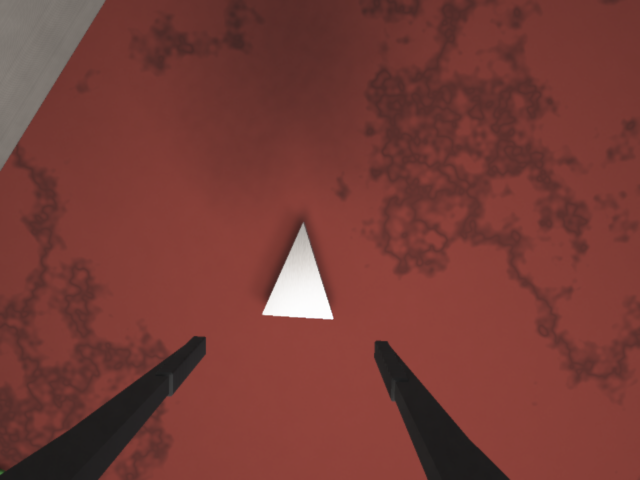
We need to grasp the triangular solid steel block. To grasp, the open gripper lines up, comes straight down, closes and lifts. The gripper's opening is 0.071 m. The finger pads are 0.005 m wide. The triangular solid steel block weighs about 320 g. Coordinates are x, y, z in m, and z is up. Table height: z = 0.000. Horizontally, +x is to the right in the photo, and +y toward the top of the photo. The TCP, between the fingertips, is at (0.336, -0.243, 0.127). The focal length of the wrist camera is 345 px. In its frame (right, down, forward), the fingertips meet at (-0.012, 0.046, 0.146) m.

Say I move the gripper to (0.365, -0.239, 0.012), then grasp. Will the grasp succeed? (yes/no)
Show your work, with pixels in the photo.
Open fingertips: (293, 284) and (387, 286)
Their height above the table: 0.012 m
Way in: a finger hits the triangular solid steel block at (291, 282).
Answer: no

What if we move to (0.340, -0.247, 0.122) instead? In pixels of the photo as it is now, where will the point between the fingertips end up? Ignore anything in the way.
(299, 351)

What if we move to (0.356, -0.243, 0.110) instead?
(334, 334)

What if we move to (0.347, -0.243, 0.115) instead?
(314, 337)

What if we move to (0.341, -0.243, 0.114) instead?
(301, 337)

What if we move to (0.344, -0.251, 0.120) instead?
(309, 359)
